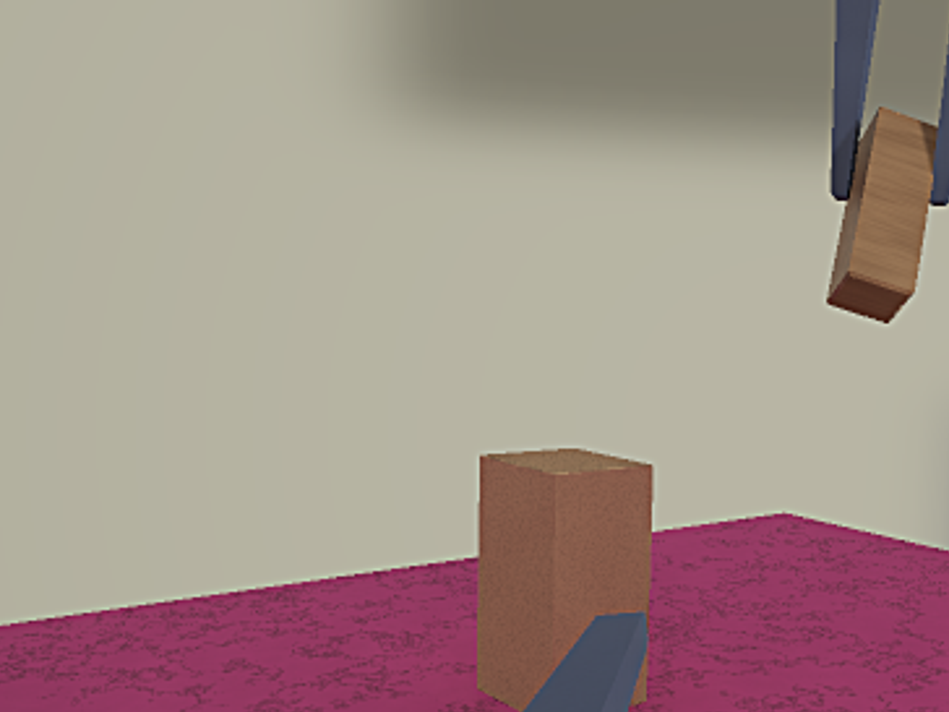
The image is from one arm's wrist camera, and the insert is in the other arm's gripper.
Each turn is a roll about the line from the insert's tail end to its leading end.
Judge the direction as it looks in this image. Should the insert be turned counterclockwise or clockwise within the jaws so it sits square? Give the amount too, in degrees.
Counterclockwise, 29°
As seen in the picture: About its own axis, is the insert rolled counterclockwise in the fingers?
No
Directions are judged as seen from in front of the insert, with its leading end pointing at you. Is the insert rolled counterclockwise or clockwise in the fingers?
Clockwise
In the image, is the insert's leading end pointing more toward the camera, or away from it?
Toward
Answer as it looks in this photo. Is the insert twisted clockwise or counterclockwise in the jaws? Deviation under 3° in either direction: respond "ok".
Clockwise
